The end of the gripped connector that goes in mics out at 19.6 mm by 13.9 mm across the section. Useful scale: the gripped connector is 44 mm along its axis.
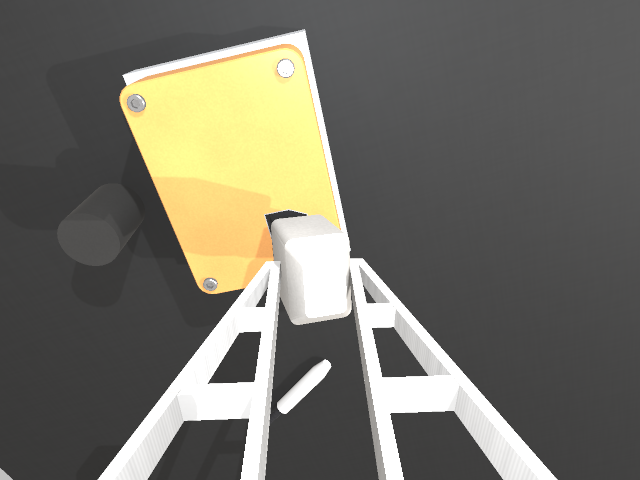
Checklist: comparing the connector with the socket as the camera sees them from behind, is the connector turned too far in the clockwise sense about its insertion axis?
Yes

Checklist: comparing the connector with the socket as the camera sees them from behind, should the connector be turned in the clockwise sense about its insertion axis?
No

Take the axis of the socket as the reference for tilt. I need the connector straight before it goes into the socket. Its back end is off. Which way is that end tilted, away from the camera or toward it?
Toward the camera.

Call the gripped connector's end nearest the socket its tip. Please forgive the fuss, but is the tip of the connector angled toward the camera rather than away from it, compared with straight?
No

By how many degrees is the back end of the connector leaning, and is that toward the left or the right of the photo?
12.1°, toward the right.

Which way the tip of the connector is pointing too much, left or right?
It points too much to the left.
